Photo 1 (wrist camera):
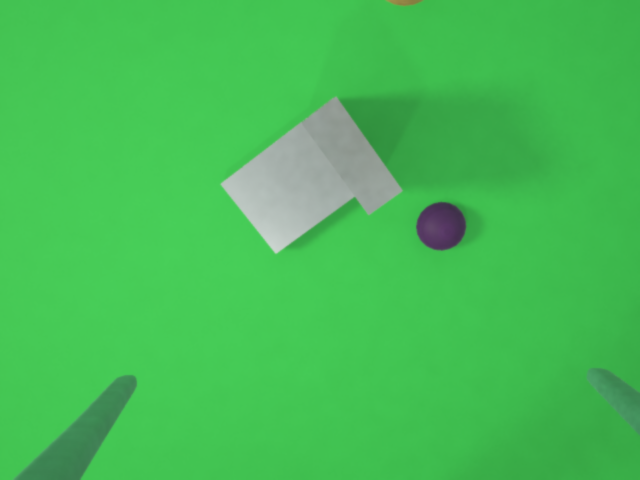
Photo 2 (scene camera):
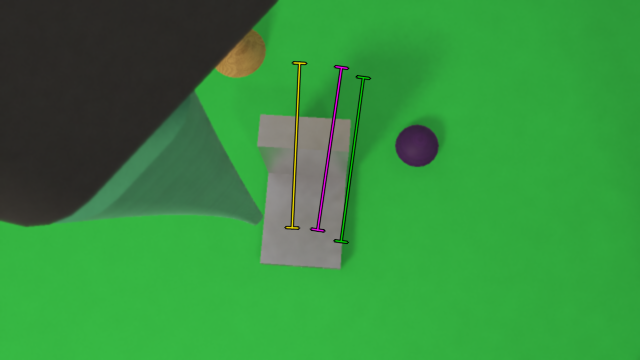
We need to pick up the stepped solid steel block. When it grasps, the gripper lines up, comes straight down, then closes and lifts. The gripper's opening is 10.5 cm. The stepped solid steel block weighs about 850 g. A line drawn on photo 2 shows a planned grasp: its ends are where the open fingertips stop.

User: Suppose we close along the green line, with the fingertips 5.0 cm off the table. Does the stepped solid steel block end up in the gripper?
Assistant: No
